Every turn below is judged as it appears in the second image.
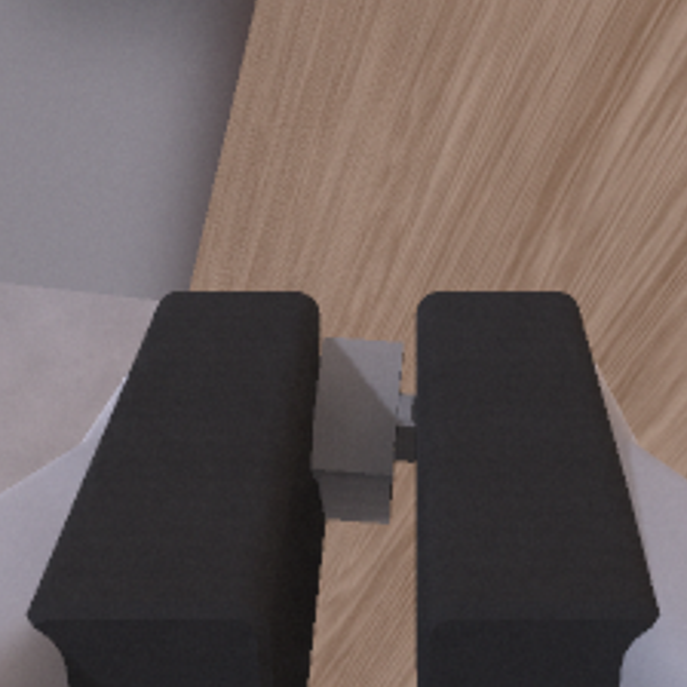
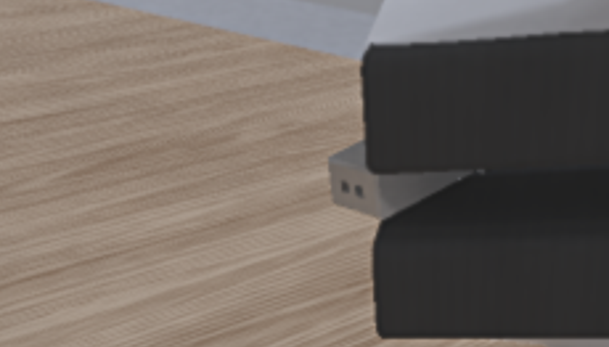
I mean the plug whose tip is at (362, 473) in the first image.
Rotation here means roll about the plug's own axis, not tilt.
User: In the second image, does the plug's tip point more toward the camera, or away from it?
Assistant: Toward
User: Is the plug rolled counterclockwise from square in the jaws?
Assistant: Yes
